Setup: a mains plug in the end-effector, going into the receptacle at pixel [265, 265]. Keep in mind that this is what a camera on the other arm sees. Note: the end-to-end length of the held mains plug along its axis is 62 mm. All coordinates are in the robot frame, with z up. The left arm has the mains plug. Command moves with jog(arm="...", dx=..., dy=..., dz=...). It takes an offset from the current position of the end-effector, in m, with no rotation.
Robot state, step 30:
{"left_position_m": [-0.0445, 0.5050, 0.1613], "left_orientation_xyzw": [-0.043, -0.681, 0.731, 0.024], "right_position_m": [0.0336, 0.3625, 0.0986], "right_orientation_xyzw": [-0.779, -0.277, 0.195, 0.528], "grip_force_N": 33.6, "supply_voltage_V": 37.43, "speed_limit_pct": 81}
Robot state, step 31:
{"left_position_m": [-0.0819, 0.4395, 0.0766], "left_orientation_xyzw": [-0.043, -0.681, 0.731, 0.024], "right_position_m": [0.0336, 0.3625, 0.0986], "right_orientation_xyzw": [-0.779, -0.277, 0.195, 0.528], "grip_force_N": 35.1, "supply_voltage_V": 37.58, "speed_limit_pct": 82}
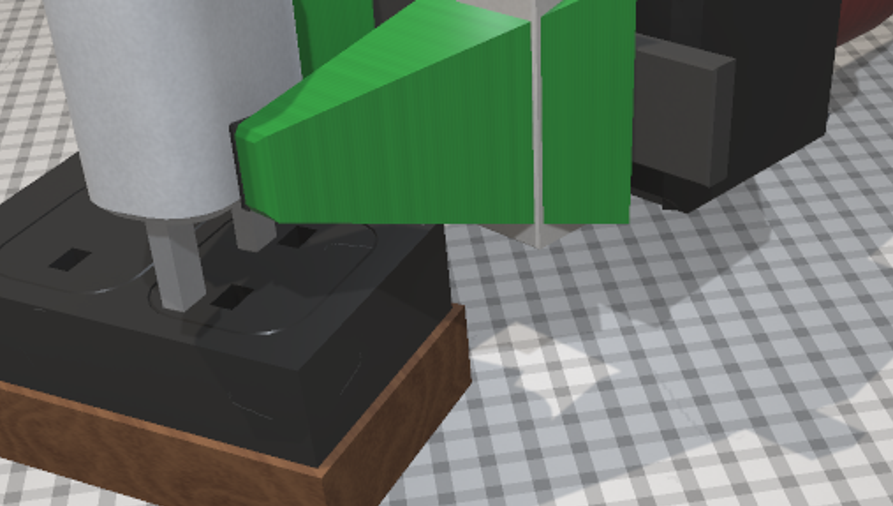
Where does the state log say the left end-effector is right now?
[-0.0819, 0.4395, 0.0766]
